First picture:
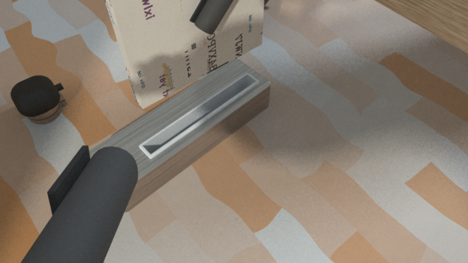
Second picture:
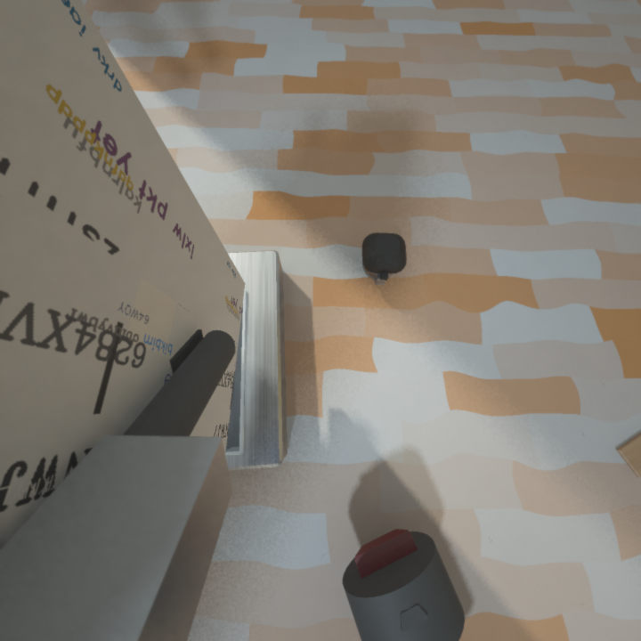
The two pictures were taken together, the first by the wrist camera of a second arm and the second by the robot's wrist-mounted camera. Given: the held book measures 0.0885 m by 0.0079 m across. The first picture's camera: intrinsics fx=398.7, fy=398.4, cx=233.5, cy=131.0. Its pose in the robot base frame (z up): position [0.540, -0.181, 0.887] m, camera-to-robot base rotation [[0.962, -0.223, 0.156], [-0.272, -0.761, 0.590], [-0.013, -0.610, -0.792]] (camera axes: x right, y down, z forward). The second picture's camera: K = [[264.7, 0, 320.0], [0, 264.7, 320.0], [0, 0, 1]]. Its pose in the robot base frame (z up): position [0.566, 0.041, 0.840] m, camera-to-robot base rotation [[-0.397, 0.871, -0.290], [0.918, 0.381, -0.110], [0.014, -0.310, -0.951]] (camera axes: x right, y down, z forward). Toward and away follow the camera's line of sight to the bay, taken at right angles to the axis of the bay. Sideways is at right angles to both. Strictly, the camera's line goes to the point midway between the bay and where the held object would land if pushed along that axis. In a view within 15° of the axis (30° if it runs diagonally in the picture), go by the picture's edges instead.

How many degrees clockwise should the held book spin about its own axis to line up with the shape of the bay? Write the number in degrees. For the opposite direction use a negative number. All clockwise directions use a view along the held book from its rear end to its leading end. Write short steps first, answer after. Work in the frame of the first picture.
Across its leading end, its midline runs from (140, 105) to (257, 42)
Matched to the bay, that would run from (143, 109) to (253, 40)
So it's rolled about 5° clockwise
=> -5
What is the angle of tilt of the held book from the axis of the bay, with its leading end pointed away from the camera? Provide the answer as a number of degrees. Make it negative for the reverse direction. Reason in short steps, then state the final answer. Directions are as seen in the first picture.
If it were straight, the held book would be seen about 46° from end-on
It's seen about 46° from end-on
Its rear end leans 46 - 46 = 0°
=> 0
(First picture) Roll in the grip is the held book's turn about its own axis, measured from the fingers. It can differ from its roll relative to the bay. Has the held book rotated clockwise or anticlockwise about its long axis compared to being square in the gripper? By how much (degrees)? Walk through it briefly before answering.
Across its leading end, its midline runs from (140, 105) to (257, 42)
Square in the fingers, that would run from (140, 105) to (257, 42)
So it's rolled about 0°
=> 0 degrees
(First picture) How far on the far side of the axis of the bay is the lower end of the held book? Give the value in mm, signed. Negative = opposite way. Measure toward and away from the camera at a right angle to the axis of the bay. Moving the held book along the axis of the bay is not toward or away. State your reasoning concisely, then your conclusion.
The first picture: leading end at (202, 72), bay at (202, 111)
The second picture: leading end at (227, 370), bay at (233, 364)
Let g be the gap along the axis, d the offset away from the first picture's camera, and s the offset to the right in the first picture
s ≈ 2.7 mm
In the first picture it looks 23.8 mm out along the axis: 0.65 g + 0.76 d - 0.01 s = 23.8
In the second picture it looks 1.1 mm out along the axis: 0.33 g - 0.94 d + 0.1 s = 1.1
Solving: g = 26.7 mm, d = 8.5 mm
=> 8.5
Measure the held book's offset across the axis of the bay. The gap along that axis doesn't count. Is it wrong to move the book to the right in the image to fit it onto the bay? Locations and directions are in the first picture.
Yes
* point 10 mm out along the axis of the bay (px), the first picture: (201, 101)
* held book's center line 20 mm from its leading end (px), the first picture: (200, 46)
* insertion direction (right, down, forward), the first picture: [0.01, 0.61, 0.79]
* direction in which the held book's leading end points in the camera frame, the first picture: [0.01, 0.61, 0.79]
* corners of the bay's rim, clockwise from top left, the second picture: (228, 292), (243, 292), (239, 451), (221, 452)
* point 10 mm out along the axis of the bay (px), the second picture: (227, 362)
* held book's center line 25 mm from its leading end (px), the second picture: (205, 362)
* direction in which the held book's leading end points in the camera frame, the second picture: [-0.01, 0.31, 0.95]
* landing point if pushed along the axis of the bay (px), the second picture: (242, 376)
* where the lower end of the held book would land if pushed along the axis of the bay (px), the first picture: (205, 101)
